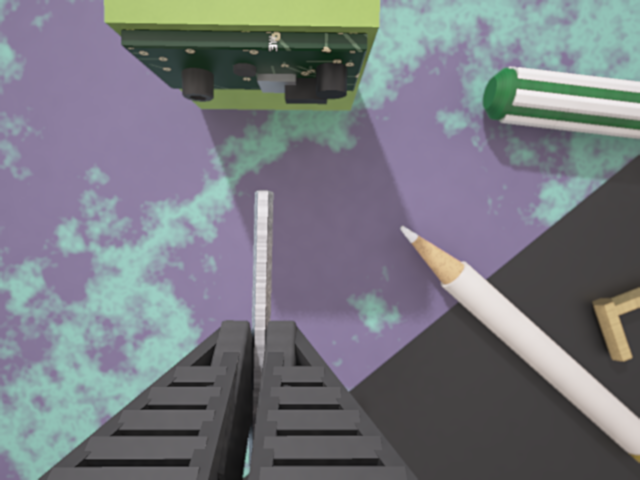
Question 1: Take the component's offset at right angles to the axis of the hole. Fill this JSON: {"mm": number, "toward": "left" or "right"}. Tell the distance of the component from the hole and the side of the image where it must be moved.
{"mm": 13.5, "toward": "left"}
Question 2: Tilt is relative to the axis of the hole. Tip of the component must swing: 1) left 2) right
1
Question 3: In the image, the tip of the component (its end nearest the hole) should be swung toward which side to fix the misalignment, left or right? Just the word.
left
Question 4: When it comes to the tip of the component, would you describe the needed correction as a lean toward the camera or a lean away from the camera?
Toward
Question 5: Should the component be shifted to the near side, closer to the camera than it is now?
No
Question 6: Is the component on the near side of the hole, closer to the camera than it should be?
Yes
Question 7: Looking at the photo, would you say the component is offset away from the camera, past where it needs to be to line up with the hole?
No
